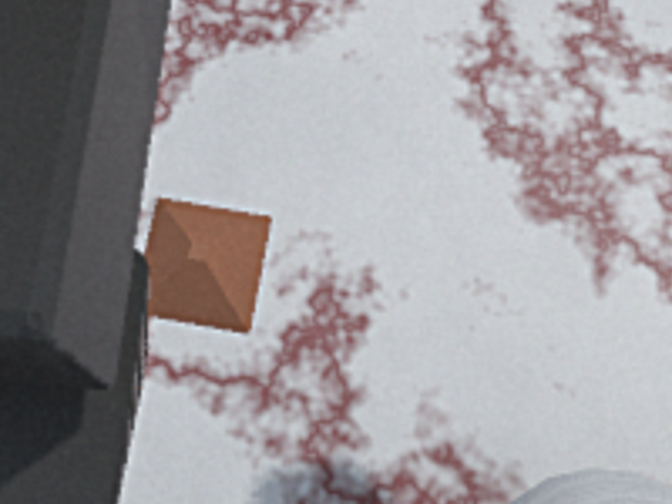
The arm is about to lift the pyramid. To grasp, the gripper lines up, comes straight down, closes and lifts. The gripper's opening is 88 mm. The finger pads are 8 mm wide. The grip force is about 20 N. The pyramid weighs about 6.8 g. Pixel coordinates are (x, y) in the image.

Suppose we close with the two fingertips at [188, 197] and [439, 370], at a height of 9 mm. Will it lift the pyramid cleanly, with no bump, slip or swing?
No.
